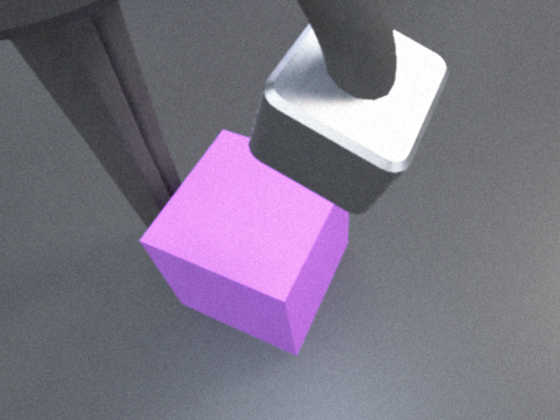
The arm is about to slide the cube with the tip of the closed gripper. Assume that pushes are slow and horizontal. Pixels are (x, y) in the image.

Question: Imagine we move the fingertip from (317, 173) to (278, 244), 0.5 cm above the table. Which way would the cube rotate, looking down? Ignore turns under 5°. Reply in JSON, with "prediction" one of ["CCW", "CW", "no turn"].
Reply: {"prediction": "no turn"}
